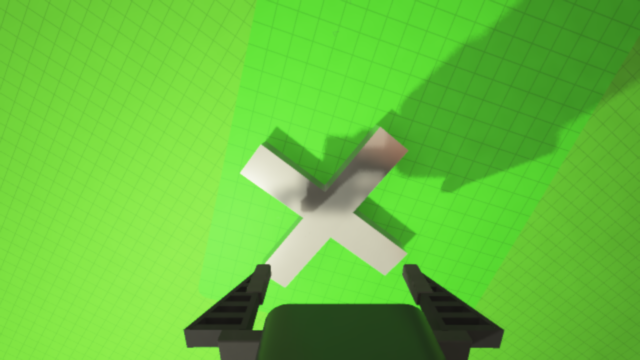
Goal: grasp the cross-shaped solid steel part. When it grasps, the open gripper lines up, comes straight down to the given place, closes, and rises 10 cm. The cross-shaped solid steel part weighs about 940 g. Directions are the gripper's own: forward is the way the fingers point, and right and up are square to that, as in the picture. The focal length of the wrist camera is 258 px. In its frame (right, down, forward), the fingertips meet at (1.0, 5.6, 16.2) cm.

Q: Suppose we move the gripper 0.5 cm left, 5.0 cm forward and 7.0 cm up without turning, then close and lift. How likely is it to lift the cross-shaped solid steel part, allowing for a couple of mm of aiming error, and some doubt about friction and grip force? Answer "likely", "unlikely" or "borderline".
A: unlikely

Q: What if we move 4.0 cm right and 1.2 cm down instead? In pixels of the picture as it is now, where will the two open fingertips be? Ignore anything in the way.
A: (334, 285) and (463, 285)

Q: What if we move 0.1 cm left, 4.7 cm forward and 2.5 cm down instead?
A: (281, 260) and (380, 260)

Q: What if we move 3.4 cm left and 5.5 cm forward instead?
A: (242, 228) and (341, 228)

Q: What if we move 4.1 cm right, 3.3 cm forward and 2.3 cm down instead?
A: (333, 268) and (439, 268)
